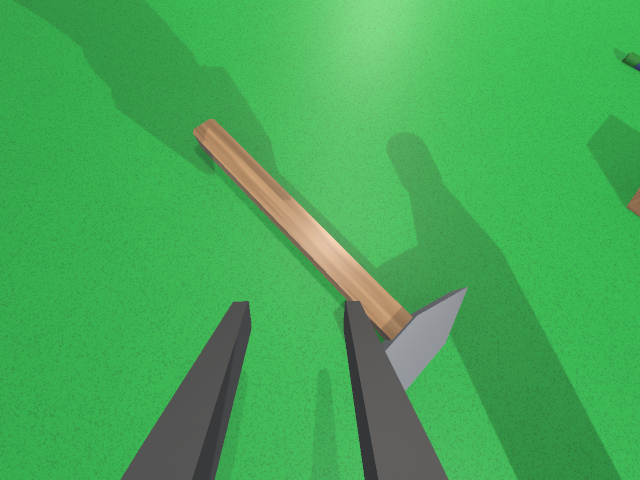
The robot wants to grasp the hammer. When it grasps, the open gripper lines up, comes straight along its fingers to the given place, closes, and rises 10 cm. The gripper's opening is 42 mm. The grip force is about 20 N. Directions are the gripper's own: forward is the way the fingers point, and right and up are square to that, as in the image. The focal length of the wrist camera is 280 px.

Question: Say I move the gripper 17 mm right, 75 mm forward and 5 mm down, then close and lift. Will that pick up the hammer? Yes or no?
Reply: No
